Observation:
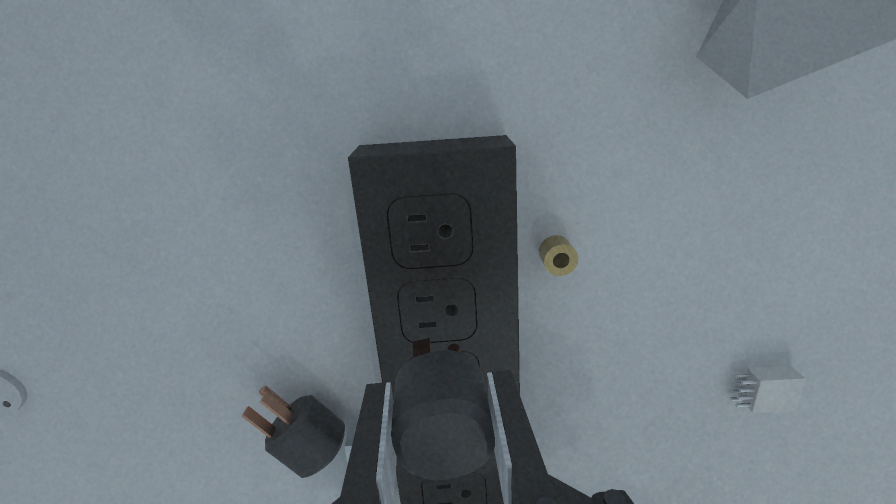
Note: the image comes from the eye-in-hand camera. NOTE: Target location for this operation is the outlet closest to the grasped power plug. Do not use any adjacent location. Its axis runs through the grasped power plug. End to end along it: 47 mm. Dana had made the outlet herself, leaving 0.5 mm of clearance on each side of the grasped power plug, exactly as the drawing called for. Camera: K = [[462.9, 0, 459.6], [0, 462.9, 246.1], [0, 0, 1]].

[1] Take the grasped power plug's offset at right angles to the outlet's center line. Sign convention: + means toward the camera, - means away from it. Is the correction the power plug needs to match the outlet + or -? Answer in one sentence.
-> The correction is +.
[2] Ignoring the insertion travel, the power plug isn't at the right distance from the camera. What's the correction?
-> Bring it closer to the camera.
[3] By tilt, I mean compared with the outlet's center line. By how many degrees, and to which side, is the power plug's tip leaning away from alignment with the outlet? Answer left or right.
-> 2 degrees, left
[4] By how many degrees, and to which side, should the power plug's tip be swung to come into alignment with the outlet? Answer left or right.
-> 2 degrees, right
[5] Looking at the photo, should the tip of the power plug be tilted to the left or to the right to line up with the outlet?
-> To the right.
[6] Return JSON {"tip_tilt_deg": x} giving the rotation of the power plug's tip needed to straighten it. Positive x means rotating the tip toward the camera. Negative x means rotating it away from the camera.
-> {"tip_tilt_deg": -2}
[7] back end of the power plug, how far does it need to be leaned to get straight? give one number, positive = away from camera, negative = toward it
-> -2°
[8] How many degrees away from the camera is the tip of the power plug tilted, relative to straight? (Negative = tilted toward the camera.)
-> -2°
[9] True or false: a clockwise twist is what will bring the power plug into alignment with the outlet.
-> True
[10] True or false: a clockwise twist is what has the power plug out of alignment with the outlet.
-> False
